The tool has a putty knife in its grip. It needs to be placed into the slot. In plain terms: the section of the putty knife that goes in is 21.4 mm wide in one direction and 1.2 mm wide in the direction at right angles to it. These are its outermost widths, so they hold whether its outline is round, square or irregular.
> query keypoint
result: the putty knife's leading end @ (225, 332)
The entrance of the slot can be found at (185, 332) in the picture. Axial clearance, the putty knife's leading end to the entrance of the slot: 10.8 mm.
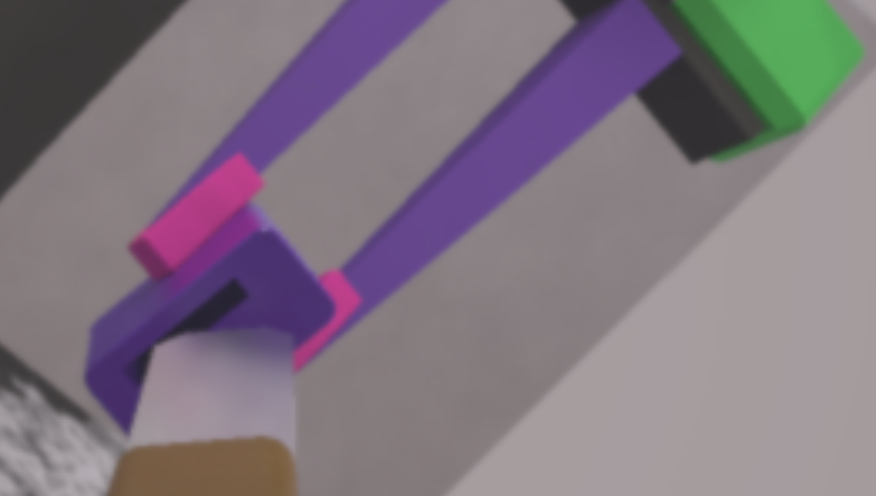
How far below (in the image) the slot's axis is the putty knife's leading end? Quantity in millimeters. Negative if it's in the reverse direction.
-2.0

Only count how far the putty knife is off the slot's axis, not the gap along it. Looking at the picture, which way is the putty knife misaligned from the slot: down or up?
Up

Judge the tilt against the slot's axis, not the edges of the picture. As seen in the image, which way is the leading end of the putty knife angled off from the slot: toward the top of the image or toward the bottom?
top

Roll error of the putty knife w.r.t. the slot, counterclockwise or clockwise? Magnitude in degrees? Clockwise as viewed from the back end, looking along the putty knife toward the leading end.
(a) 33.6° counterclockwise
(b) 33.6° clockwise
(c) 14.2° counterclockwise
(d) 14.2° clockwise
b

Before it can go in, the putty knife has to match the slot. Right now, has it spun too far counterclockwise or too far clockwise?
clockwise

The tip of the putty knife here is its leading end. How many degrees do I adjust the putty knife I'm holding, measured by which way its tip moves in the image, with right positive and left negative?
-4.8°

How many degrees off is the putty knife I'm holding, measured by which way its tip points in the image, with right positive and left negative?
4.8°

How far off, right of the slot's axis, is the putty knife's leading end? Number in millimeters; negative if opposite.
6.0

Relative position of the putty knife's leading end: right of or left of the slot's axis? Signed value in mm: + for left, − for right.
-6.0
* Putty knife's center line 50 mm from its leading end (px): (213, 421)
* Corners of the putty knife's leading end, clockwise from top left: (185, 333), (265, 326), (265, 330), (186, 337)
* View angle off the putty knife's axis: 13.8°
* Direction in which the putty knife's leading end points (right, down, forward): [0.10, -0.18, 0.98]
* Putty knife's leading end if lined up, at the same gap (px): (187, 344)
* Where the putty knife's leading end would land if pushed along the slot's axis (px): (222, 321)
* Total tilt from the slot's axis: 6.4°
